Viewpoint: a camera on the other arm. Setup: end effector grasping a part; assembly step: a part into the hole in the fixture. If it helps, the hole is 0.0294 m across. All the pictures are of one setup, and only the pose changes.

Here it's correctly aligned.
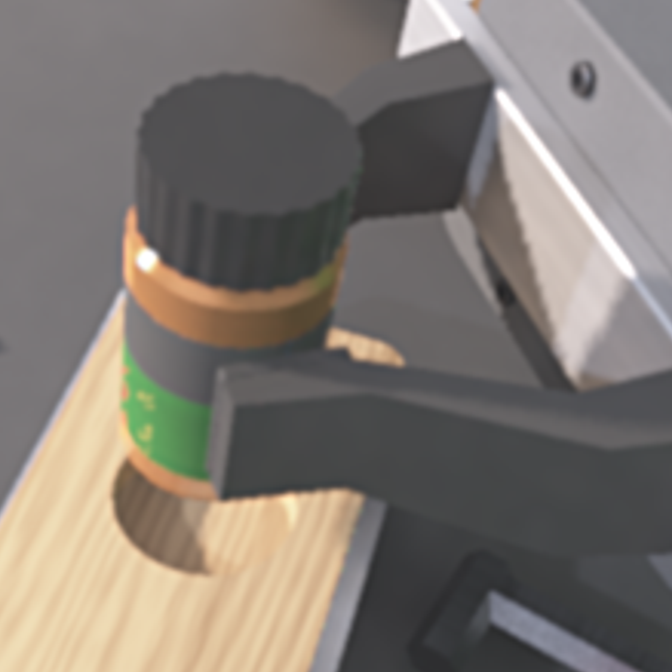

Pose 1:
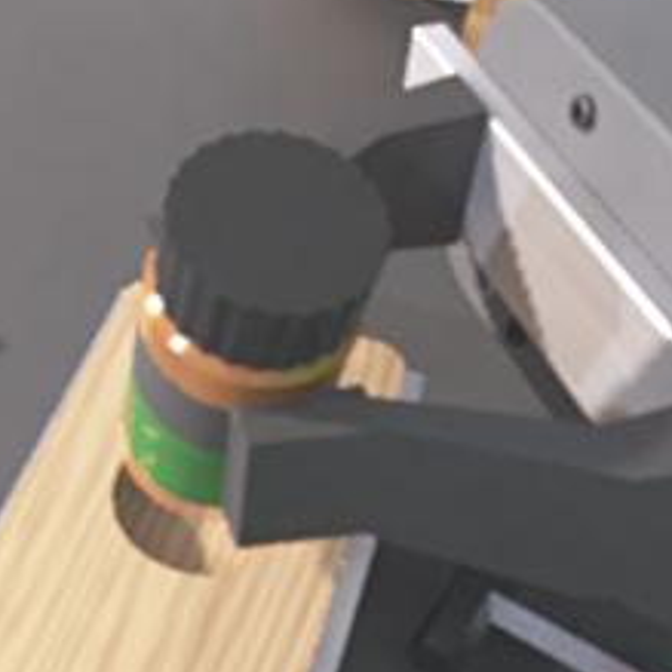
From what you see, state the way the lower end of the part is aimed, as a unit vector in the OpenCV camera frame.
[-0.12, 0.47, 0.87]

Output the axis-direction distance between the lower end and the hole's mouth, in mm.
13.7 mm

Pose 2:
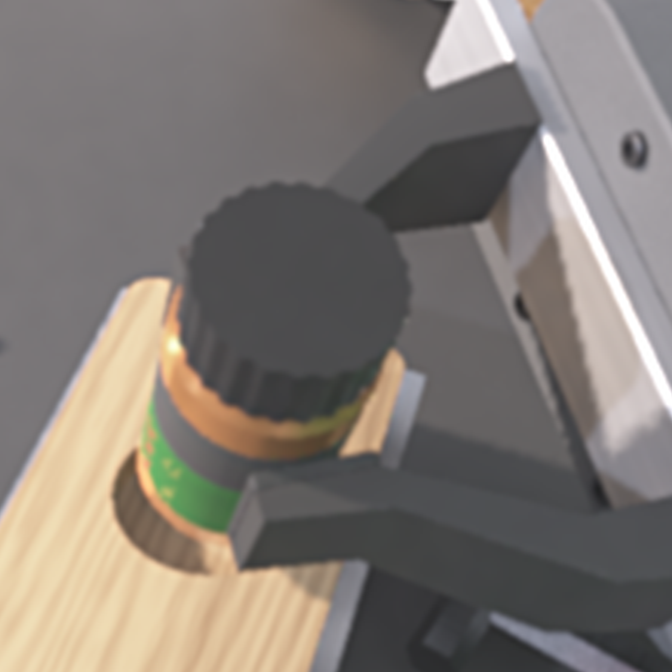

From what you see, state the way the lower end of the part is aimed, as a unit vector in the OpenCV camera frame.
[-0.12, 0.42, 0.90]

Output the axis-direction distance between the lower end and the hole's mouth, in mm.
9.5 mm

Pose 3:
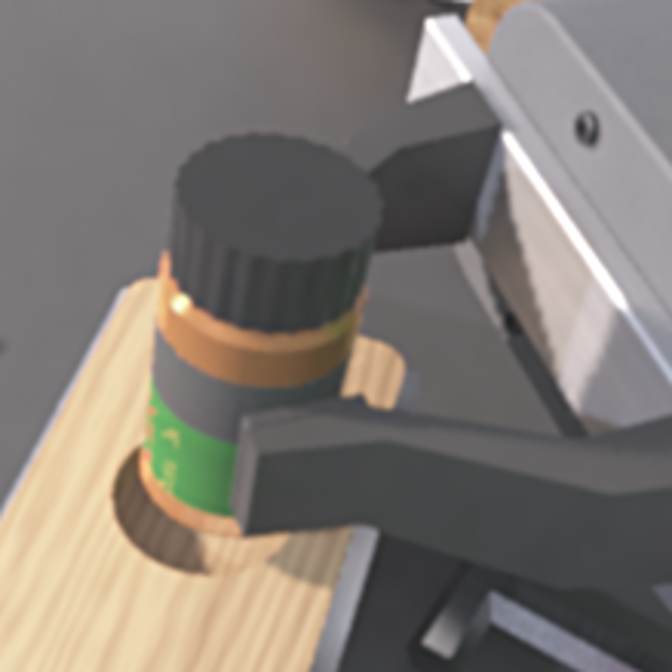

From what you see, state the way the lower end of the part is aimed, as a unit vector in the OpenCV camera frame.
[-0.09, 0.67, 0.74]

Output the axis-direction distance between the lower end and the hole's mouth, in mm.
4.8 mm

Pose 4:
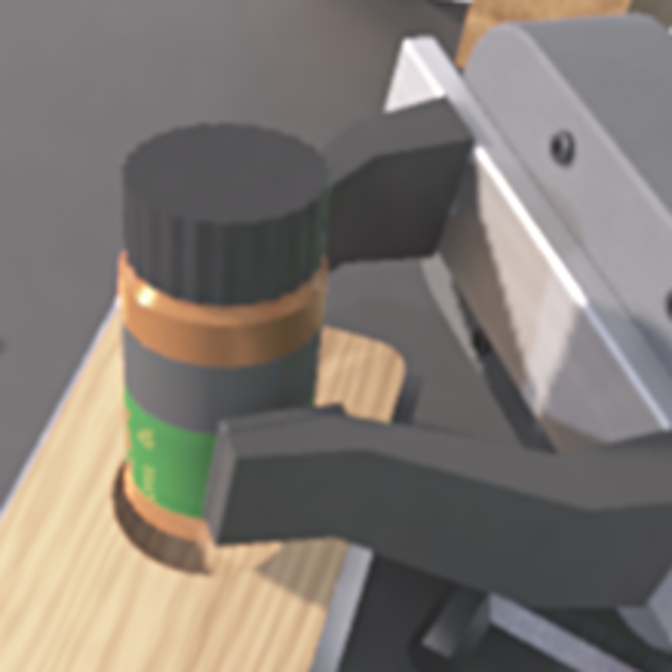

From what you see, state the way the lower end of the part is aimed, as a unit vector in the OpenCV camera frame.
[0.00, 0.76, 0.65]

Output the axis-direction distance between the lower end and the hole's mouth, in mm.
6.5 mm

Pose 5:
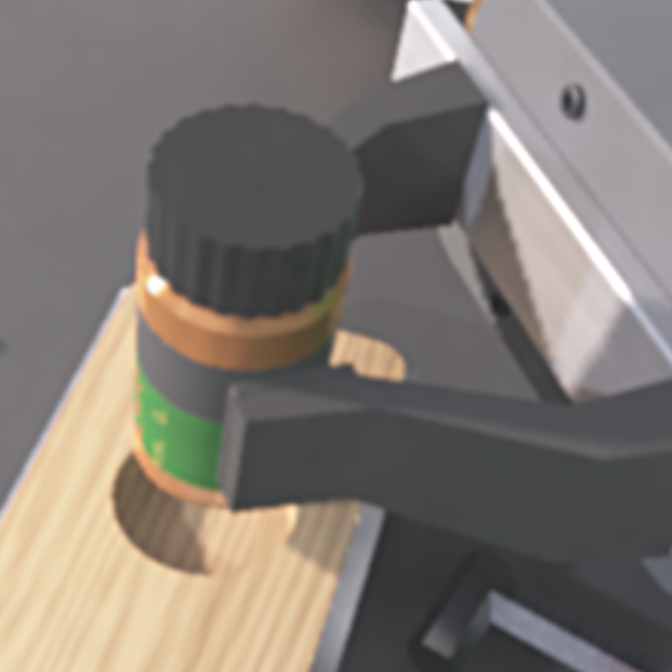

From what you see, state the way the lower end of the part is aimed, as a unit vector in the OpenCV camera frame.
[-0.05, 0.60, 0.80]

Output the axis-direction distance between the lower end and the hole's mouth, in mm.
9.4 mm

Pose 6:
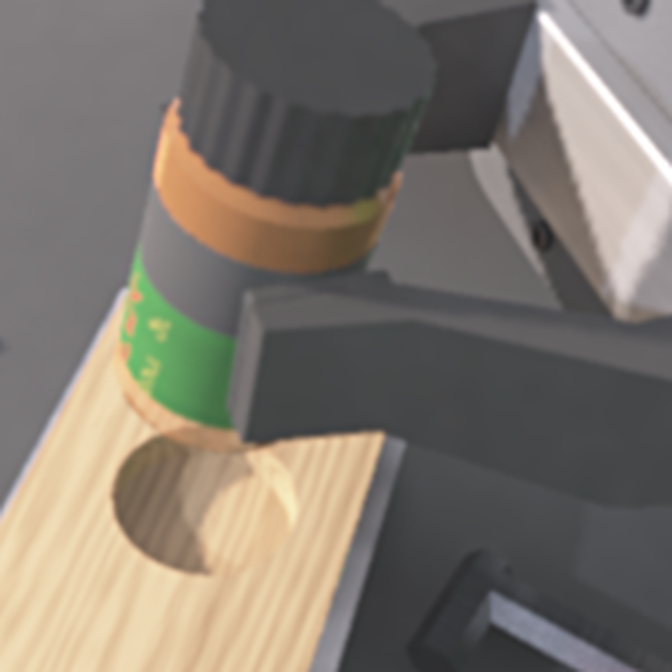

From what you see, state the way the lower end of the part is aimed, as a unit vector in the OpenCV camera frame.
[-0.19, 0.64, 0.74]

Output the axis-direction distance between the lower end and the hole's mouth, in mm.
31.1 mm

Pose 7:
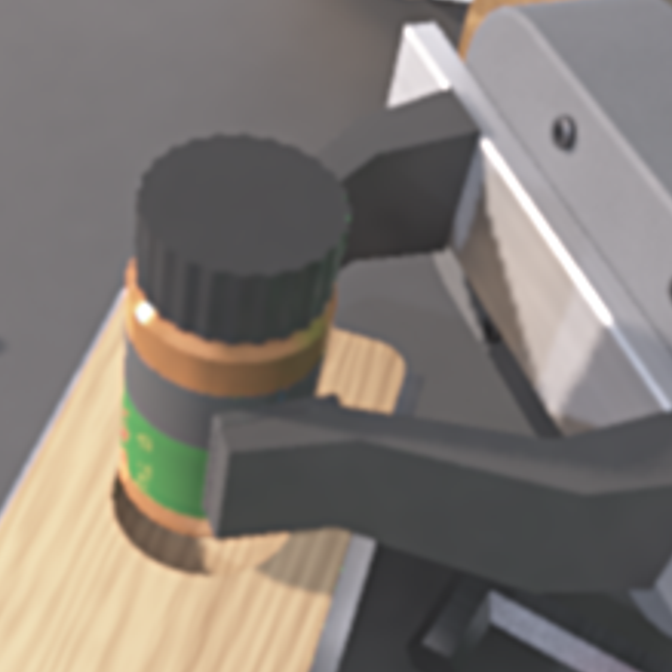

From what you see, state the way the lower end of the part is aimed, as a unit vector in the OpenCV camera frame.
[-0.06, 0.63, 0.78]

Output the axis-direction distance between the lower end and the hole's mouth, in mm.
6.2 mm
